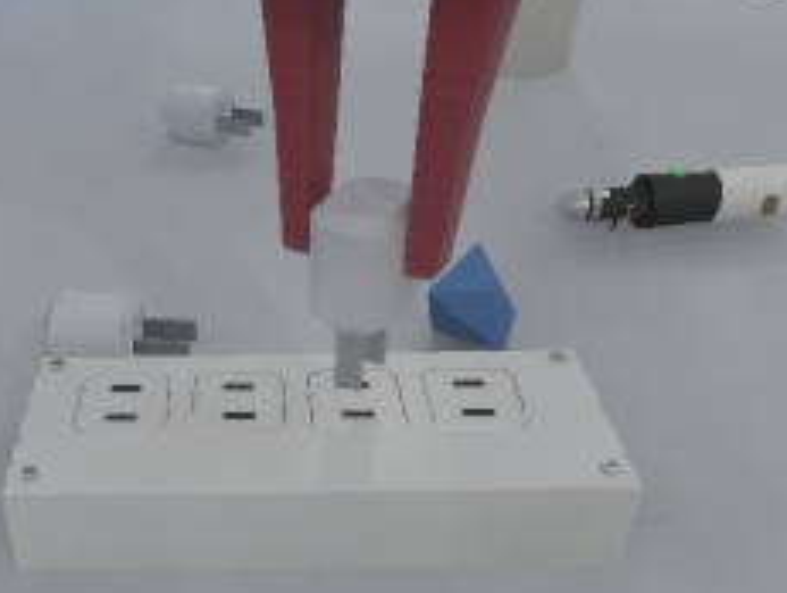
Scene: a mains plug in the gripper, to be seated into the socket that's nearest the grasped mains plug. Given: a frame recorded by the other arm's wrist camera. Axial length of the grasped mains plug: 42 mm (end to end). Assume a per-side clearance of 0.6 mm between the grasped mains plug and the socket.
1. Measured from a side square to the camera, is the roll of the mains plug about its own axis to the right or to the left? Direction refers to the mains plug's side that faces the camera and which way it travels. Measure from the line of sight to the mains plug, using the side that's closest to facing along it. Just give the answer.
left
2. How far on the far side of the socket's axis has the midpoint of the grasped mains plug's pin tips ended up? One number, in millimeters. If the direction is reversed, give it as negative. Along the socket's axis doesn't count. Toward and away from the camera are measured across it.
1.1
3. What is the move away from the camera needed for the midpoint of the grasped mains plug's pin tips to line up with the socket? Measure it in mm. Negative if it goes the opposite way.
-1.1
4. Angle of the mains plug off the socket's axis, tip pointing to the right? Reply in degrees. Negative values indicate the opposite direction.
2
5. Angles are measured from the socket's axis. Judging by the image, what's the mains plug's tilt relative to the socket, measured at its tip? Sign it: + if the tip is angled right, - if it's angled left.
2°
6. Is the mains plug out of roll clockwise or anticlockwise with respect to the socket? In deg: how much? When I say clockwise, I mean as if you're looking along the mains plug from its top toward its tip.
clockwise, 30°
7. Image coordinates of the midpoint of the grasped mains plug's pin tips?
(359,374)
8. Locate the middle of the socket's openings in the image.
(355,399)
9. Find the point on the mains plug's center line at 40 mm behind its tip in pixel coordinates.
(368,203)
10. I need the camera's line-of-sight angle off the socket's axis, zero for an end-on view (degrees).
59°
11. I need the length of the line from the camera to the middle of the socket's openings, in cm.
24.1 cm
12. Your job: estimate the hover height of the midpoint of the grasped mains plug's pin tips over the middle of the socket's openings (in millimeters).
5.9 mm
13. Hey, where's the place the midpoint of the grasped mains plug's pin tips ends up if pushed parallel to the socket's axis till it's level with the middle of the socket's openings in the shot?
(357,397)
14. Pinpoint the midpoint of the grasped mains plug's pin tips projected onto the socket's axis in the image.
(357,377)
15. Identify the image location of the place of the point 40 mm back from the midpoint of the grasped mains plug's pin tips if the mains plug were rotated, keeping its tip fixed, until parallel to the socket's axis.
(375,202)
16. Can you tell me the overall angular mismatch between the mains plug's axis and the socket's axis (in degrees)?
2°
